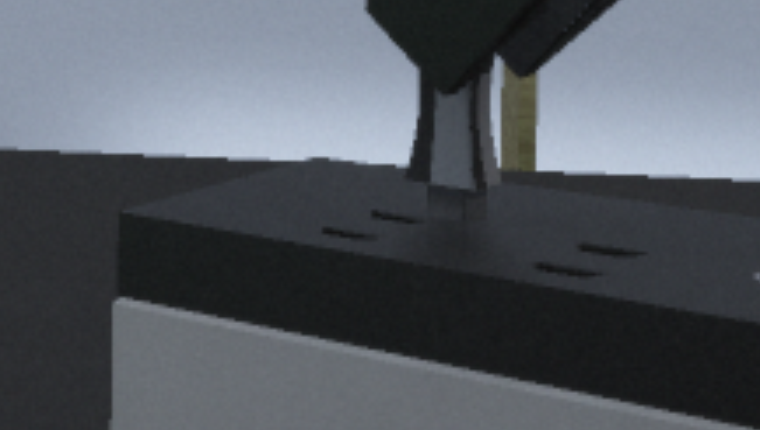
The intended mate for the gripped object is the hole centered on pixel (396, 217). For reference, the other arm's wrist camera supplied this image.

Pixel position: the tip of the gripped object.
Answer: (452, 216)

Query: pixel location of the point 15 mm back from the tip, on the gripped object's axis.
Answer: (454, 112)

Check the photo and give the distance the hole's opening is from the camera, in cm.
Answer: 28.2 cm

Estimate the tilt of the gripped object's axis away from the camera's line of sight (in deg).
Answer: 78°

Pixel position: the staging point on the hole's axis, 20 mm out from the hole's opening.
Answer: (398, 80)

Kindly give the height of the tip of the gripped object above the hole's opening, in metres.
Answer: 0.001 m

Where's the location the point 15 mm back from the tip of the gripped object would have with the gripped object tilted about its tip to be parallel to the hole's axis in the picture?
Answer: (454, 112)

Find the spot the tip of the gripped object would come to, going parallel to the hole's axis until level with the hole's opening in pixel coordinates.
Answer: (452, 223)

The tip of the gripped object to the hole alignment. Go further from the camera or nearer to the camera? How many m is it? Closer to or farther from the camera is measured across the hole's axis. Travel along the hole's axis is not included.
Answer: Can't tell exactly from this view: probably between 0.003 m nearer and 0.007 m further. A closer look or another angle would help.

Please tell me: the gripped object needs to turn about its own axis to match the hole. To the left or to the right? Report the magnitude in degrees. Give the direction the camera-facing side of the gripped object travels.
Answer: right, 3°

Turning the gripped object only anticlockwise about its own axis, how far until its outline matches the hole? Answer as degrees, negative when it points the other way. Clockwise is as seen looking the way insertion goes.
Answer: 3

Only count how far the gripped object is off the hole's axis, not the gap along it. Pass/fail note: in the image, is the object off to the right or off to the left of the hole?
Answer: Off to the right

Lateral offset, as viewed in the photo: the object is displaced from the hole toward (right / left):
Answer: Right
